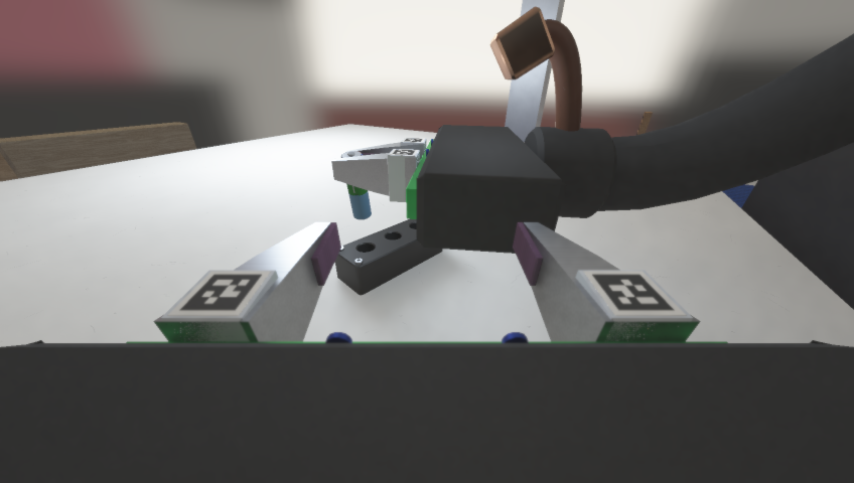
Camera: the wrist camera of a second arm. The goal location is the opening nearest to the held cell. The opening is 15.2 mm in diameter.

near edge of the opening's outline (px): (366, 251)
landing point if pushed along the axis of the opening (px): (366, 248)
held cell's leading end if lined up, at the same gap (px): (362, 213)
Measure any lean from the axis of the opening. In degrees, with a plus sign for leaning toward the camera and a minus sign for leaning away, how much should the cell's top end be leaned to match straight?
-12°
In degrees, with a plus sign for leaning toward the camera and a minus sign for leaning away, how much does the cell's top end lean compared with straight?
+12°
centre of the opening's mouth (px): (365, 247)
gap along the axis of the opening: 31.3 mm
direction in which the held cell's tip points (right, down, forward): [0.00, 0.75, 0.66]
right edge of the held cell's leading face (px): (371, 213)
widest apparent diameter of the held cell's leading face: 18 px
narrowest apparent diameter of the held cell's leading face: 10 px
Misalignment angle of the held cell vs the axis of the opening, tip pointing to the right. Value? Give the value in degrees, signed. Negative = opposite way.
4
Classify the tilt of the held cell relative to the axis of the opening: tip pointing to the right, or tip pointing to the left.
right
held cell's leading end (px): (362, 214)
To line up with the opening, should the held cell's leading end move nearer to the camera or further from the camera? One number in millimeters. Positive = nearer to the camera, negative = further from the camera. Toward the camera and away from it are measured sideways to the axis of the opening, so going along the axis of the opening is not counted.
-2.8
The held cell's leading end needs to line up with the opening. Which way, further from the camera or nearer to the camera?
further
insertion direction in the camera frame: [-0.02, 0.87, 0.49]
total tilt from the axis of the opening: 12°
